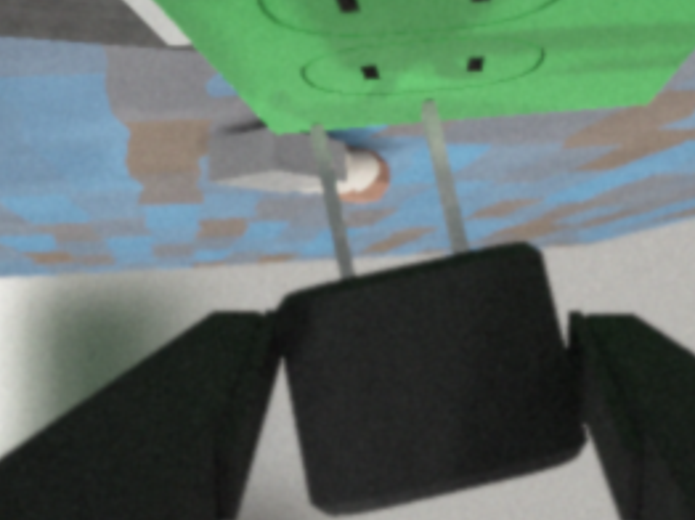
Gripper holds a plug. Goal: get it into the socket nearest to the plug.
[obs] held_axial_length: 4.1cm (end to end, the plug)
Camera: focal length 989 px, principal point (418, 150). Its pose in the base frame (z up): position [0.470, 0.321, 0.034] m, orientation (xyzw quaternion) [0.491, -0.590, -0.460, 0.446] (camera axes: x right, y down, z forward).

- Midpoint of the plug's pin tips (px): (372, 116)
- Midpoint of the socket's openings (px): (422, 68)
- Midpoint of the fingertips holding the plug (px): (423, 337)
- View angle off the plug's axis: 77°
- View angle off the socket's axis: 75°
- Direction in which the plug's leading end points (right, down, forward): [-0.22, -0.96, 0.19]
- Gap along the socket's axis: 6.7 mm
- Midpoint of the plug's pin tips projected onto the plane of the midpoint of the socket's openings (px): (368, 60)
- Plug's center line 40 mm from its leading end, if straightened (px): (397, 483)

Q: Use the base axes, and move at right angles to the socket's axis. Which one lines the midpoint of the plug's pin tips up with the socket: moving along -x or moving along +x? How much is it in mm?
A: -x, 6.2 mm

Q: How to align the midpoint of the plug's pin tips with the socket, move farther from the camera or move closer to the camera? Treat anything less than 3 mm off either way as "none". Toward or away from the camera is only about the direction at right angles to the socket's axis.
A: Farther

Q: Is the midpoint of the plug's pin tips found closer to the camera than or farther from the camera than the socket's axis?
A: Closer

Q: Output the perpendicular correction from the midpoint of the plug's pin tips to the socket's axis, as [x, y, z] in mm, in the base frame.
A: [-6.2, -5.5, 0.0]

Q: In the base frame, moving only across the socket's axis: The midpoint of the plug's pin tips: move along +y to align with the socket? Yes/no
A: No

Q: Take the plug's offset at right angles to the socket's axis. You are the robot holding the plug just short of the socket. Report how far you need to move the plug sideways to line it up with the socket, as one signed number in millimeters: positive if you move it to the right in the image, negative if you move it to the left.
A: +6.3 mm

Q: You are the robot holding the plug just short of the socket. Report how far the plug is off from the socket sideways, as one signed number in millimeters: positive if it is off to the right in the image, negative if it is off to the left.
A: -6.3 mm

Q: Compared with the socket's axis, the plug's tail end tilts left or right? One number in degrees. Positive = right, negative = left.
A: +8

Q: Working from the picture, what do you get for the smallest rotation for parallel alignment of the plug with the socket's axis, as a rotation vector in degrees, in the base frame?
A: [-8, 0, 0]
